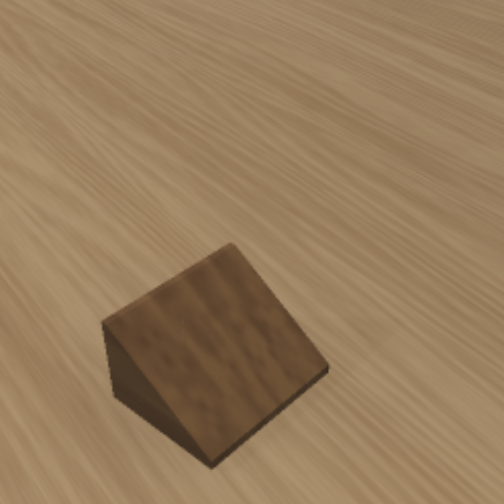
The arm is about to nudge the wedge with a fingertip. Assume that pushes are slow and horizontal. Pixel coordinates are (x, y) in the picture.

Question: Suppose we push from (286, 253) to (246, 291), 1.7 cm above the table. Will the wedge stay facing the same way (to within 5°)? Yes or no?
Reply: Yes
